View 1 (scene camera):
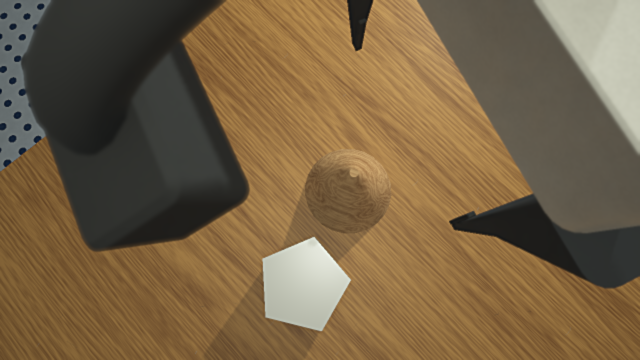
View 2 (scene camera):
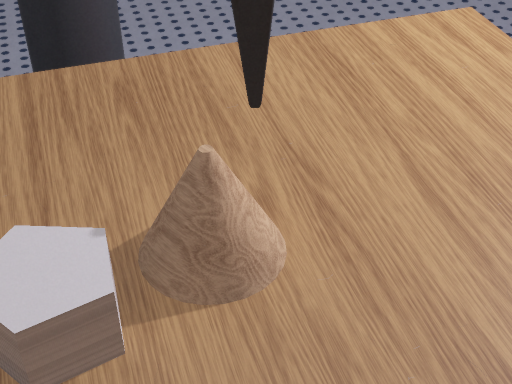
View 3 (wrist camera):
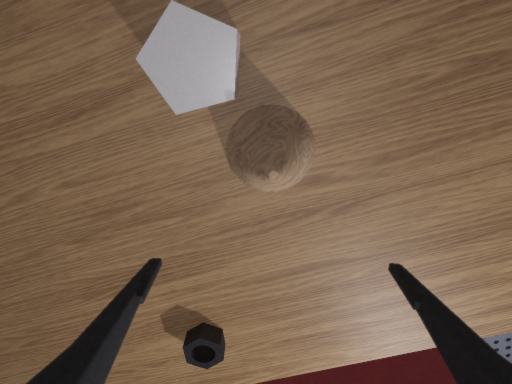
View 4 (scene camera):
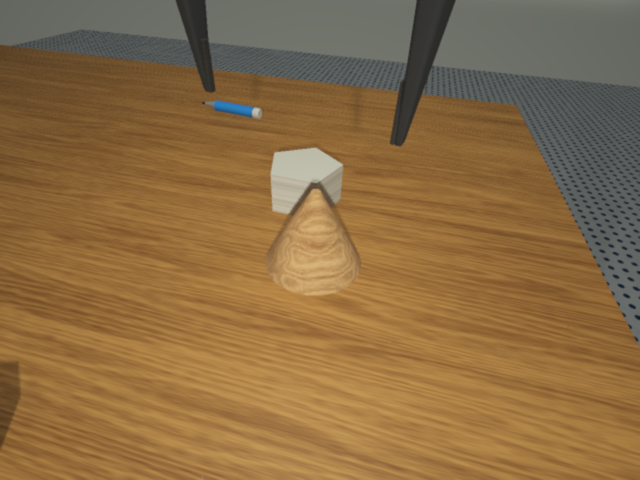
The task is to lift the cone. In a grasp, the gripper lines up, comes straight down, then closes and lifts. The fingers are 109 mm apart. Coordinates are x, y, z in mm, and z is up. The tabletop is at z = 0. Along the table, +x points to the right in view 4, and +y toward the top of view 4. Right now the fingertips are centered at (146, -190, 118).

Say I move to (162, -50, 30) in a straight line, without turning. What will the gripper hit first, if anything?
Nothing
